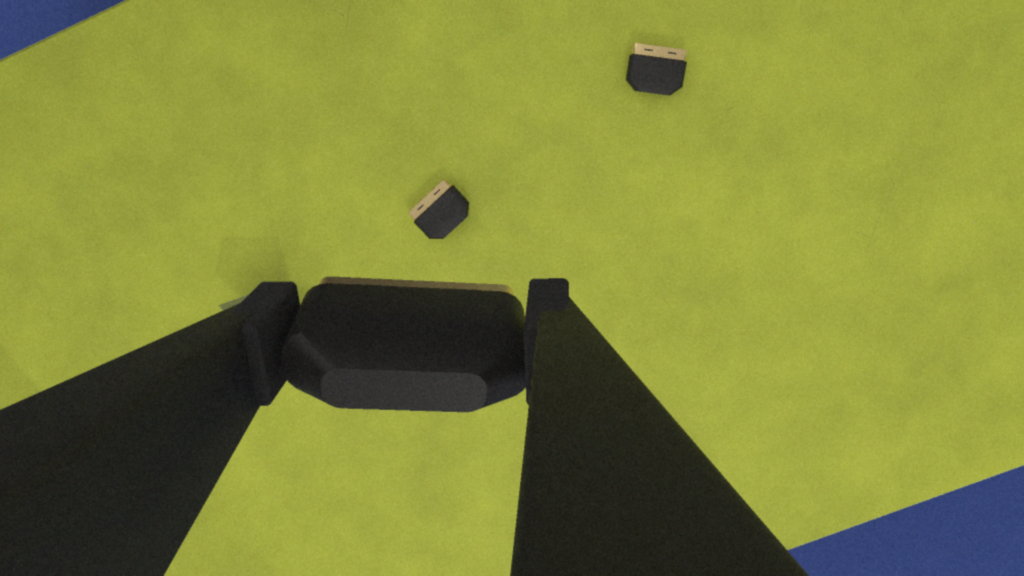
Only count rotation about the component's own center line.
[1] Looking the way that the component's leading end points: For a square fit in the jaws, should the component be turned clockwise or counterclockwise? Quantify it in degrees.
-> 7° counterclockwise
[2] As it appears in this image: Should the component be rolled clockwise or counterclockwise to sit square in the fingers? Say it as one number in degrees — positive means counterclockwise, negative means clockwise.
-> 7
